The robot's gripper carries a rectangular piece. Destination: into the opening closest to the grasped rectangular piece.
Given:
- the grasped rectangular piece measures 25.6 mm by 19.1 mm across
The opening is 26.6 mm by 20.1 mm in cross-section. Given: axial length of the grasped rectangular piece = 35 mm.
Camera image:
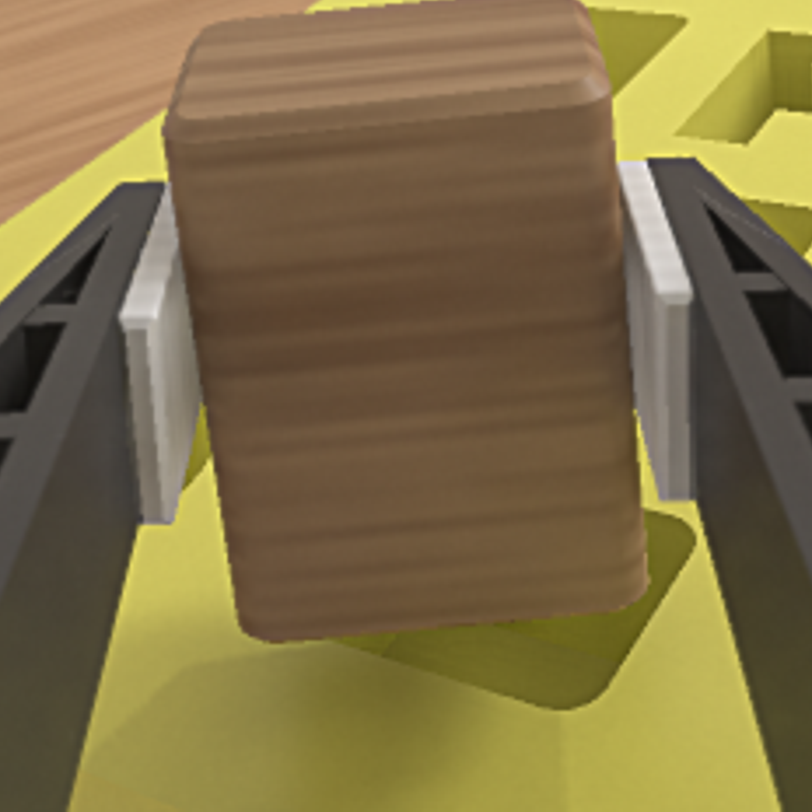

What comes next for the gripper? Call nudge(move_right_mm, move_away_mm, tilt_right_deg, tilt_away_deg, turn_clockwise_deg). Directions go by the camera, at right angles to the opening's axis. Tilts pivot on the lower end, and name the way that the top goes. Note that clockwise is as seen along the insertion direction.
nudge(2.2, 6.1, -3, -3, 32)
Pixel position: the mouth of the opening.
(478, 568)
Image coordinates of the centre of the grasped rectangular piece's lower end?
(441, 545)
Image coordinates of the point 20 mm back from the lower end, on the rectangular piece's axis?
(410, 270)
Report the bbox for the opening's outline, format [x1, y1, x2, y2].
[243, 446, 710, 722]
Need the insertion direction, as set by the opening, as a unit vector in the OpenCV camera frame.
[0.14, 0.92, 0.35]
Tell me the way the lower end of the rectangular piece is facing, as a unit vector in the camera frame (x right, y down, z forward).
[0.10, 0.95, 0.30]
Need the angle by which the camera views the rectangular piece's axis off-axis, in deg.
55
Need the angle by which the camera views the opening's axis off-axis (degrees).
51
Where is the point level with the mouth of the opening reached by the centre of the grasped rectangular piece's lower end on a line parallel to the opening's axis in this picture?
(456, 633)
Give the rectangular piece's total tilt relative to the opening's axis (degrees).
4
